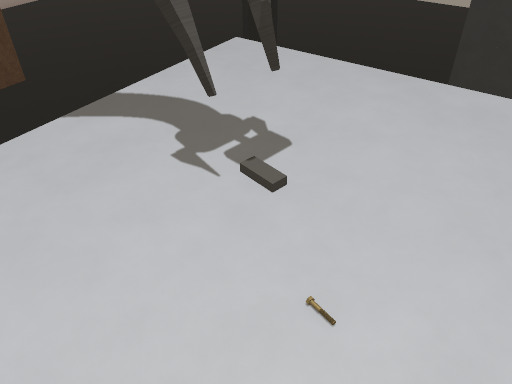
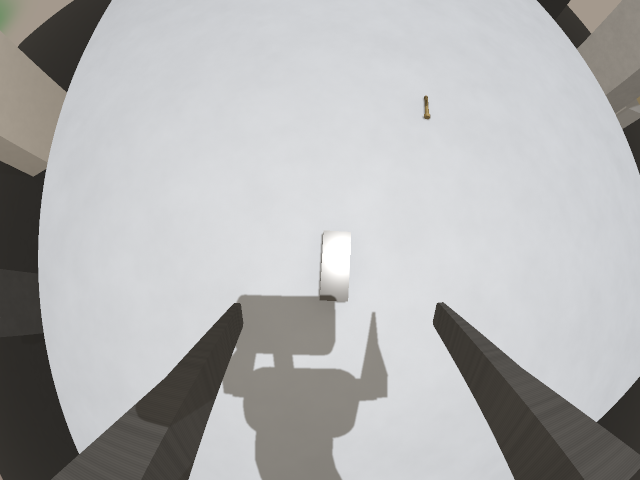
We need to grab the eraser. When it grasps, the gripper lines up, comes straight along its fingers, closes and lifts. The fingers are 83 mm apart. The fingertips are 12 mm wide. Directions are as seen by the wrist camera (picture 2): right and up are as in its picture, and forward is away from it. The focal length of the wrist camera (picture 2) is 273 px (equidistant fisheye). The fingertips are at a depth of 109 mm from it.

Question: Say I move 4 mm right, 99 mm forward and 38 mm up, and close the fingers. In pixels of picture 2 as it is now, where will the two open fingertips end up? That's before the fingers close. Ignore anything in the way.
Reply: (281, 231) and (388, 232)

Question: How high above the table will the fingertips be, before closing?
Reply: 9 mm

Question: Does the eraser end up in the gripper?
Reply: Yes.
